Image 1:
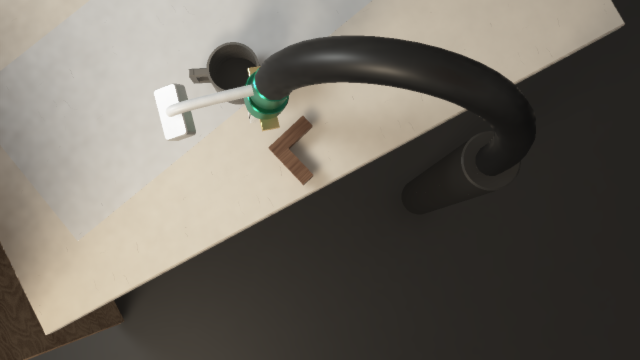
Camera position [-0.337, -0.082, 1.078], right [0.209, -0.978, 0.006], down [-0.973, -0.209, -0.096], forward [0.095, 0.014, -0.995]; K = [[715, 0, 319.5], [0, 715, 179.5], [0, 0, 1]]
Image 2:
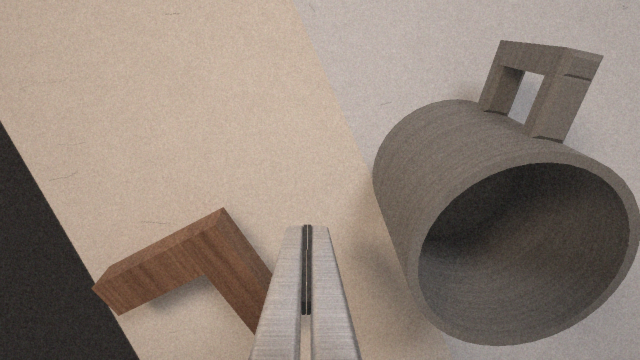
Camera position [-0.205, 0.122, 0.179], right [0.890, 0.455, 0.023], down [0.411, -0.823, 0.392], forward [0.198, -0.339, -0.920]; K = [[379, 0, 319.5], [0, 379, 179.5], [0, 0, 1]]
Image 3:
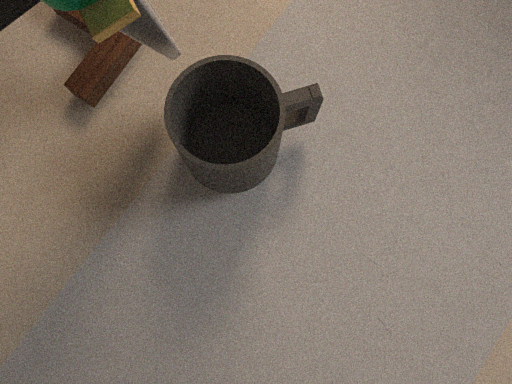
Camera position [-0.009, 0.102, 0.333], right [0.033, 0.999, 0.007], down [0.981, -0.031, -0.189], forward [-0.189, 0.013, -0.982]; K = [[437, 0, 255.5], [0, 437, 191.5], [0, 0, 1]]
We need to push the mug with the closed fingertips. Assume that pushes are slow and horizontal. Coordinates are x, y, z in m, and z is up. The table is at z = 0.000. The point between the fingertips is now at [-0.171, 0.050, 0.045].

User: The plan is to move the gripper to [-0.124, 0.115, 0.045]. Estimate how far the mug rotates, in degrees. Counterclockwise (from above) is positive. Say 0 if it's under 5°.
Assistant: -25

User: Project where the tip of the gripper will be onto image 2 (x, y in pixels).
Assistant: [497, 143]

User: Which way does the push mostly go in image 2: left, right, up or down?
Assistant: right

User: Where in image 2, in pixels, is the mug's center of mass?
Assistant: [474, 188]

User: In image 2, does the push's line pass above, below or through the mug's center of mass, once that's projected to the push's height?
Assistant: Above it

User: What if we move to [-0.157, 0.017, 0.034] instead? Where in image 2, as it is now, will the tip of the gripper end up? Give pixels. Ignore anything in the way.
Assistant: [301, 284]

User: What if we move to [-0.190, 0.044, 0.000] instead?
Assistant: [267, 181]
